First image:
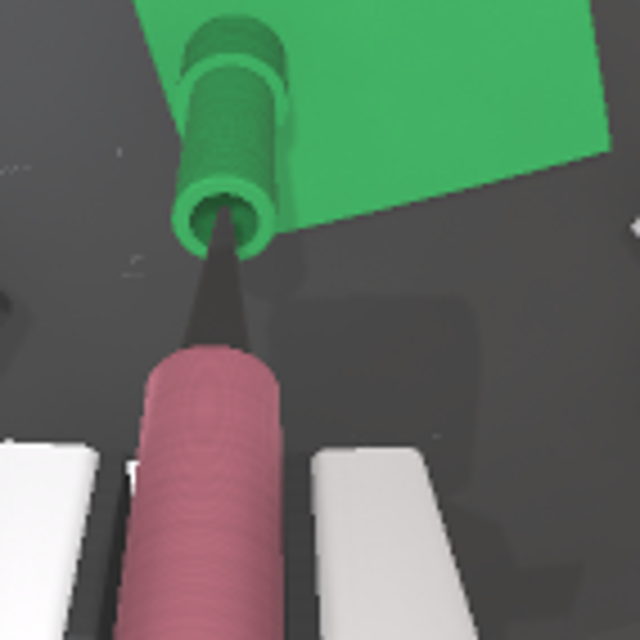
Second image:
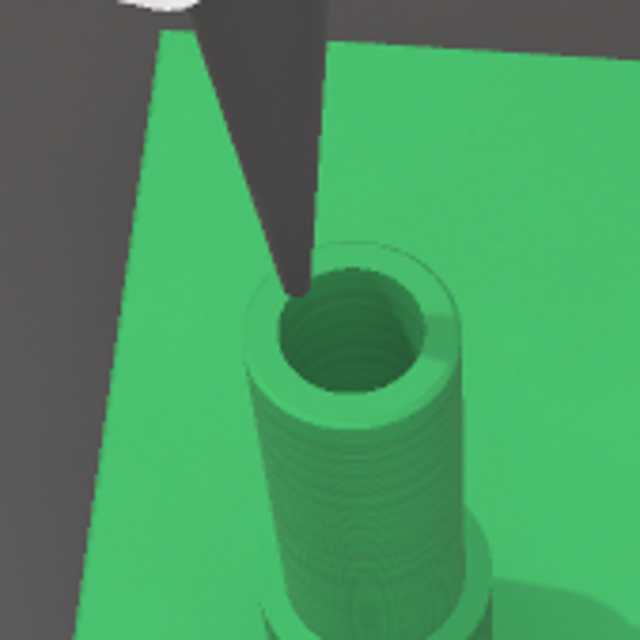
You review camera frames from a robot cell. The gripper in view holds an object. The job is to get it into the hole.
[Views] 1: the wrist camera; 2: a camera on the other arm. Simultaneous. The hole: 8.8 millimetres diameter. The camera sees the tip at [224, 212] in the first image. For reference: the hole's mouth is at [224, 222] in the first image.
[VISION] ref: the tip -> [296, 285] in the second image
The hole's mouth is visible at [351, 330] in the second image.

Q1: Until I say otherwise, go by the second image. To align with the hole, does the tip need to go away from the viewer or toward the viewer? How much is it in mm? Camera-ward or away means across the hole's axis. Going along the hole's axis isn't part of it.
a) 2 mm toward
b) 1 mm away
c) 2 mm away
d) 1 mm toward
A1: a
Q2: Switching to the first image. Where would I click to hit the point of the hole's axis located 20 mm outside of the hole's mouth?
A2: [218, 320]
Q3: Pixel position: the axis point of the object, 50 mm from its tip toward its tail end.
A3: [205, 526]
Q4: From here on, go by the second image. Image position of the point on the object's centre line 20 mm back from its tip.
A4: [267, 69]
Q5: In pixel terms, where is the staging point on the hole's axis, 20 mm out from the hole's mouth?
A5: [331, 124]
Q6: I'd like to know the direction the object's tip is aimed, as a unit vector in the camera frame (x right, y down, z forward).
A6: [-0.05, 0.39, 0.92]
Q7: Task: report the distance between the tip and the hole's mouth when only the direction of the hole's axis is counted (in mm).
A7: 3 mm
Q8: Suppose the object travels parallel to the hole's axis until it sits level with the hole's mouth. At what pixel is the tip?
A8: [299, 311]
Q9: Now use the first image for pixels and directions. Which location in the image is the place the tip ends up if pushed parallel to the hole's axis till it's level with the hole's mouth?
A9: [225, 200]
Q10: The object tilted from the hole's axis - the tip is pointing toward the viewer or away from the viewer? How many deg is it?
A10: 0°
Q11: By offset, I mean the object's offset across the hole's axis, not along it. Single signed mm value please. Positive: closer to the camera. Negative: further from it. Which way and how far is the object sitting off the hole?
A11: 3
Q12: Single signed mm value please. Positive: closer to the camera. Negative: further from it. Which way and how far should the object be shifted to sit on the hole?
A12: -3
